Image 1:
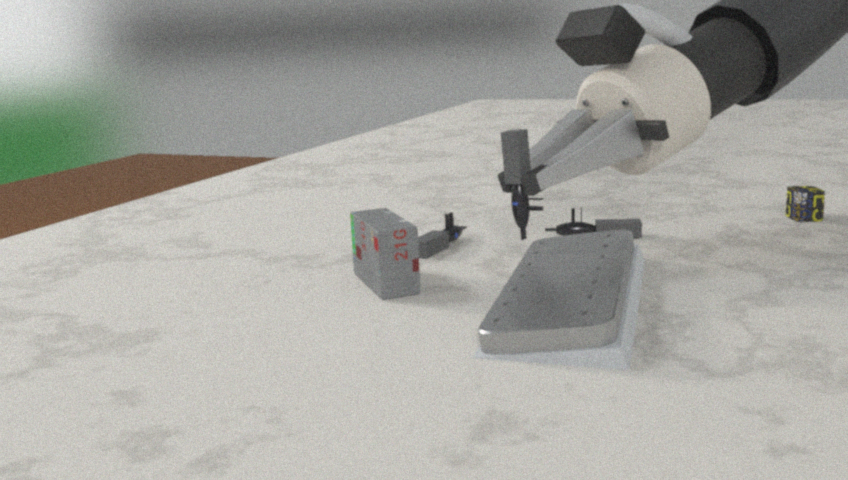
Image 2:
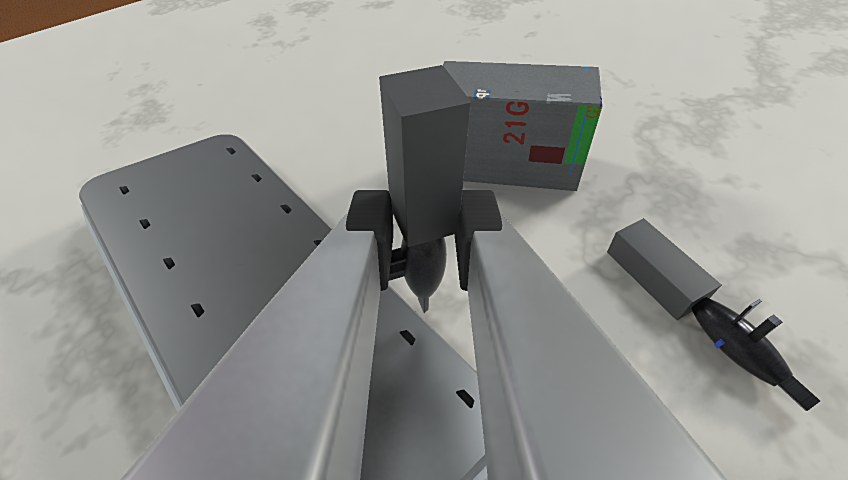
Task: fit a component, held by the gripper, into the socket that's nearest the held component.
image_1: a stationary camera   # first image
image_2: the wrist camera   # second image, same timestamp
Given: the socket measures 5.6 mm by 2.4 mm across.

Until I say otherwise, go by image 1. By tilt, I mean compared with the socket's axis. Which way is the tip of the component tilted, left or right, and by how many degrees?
Left, 4 degrees
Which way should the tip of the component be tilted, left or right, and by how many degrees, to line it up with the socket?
Right, 4 degrees
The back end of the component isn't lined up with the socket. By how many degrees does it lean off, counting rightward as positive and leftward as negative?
+4°
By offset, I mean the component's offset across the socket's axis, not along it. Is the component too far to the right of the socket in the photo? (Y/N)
N
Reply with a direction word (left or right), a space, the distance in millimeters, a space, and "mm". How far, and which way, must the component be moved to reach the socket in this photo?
right 6 mm
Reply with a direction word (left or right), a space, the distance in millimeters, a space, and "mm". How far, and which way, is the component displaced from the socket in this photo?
left 6 mm
